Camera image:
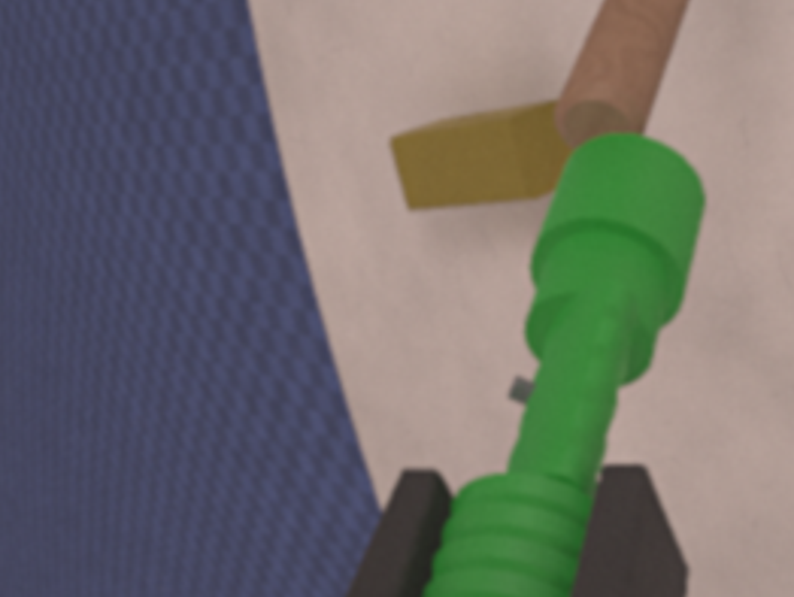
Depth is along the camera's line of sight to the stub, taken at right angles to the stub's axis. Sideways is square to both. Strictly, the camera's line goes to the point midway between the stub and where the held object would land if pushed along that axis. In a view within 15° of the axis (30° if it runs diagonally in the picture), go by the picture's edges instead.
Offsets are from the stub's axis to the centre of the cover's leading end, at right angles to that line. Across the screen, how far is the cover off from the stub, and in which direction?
6.3 mm to the right
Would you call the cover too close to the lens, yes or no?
No
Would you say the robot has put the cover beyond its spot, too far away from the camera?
Yes
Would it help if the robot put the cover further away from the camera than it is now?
No
